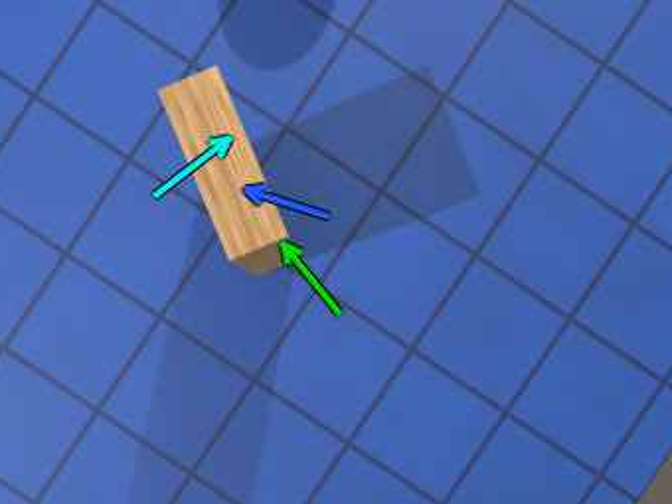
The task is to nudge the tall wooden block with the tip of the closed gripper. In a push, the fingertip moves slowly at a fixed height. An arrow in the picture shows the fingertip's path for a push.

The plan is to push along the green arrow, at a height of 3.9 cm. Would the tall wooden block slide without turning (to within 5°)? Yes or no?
Yes
